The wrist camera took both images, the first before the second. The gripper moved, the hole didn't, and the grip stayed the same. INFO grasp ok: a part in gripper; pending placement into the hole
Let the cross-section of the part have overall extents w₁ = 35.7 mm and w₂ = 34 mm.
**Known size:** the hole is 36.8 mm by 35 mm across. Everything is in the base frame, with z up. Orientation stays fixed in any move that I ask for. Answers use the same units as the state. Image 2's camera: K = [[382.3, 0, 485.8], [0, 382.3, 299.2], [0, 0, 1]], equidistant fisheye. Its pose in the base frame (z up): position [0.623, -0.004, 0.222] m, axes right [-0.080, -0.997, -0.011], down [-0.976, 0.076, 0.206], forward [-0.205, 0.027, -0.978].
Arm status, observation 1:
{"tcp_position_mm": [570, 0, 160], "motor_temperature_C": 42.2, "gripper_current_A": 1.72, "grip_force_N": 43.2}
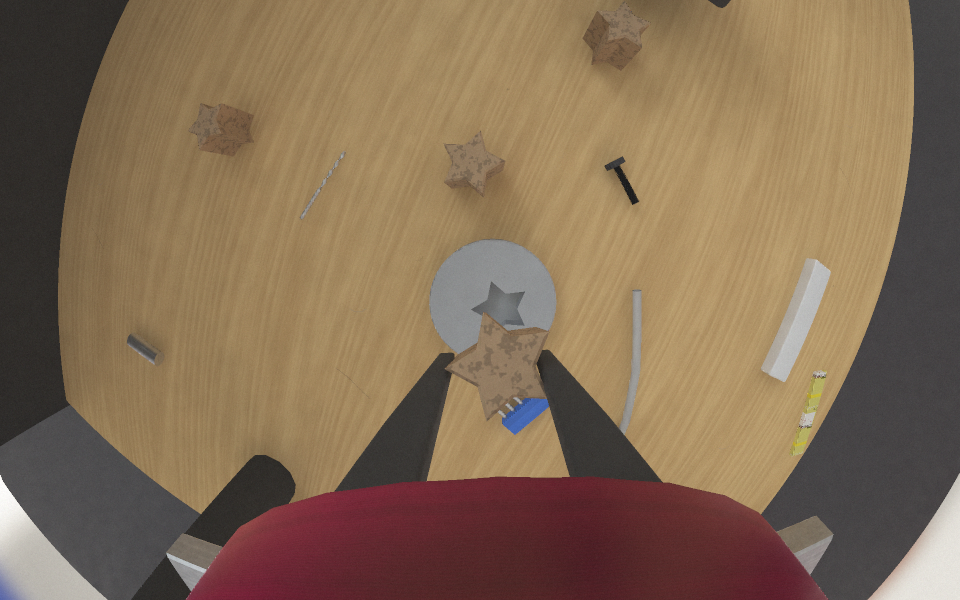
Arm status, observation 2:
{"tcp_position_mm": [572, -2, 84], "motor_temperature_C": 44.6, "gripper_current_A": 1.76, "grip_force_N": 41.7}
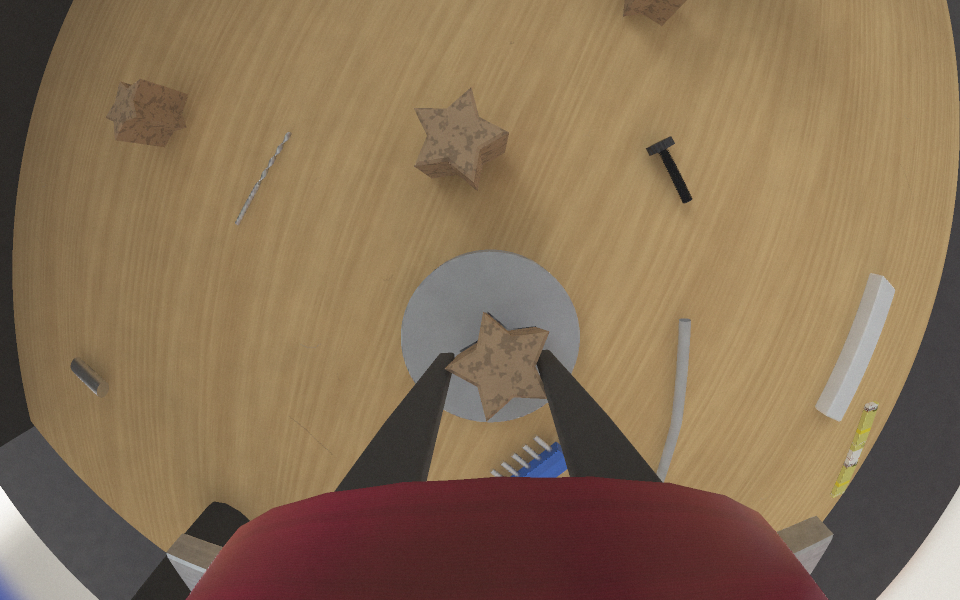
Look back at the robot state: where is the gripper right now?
[572, -2, 84]

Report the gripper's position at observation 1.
[570, 0, 160]
